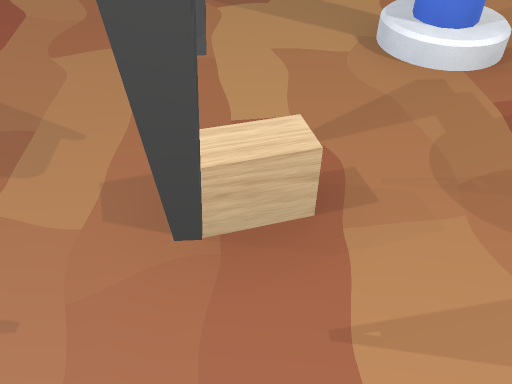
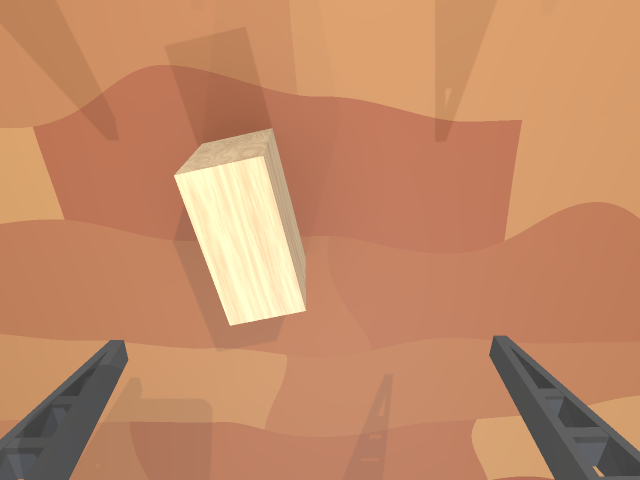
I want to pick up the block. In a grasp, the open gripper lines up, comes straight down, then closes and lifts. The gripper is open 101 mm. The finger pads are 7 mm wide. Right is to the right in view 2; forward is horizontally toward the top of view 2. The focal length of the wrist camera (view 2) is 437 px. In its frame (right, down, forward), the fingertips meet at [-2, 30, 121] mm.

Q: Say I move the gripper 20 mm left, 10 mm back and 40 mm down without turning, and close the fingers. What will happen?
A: It slips out as the fingers close.

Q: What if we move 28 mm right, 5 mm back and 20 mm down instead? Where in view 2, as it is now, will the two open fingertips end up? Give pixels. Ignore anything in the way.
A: [240, 319] and [548, 316]

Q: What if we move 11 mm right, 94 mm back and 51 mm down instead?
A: [227, 435] and [438, 431]

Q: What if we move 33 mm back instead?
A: [147, 435] and [473, 429]
